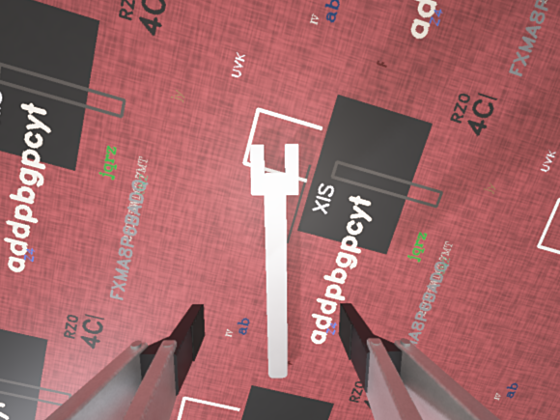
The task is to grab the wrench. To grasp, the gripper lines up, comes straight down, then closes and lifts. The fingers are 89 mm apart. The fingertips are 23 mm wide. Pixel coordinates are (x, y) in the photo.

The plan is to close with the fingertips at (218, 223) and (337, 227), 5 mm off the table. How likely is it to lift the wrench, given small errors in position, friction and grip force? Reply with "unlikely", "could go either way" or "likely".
likely
